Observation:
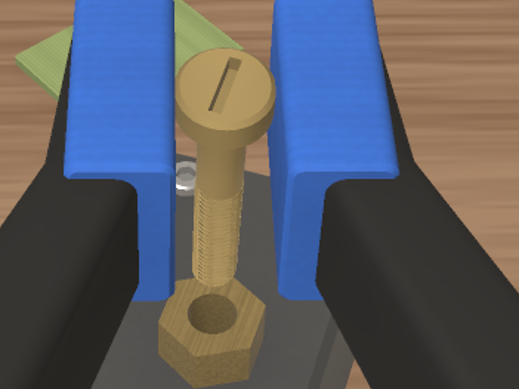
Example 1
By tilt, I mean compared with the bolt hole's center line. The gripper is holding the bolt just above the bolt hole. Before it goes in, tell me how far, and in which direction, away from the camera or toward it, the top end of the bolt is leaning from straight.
10 degrees, toward the camera

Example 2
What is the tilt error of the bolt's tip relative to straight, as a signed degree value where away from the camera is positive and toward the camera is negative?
+10°
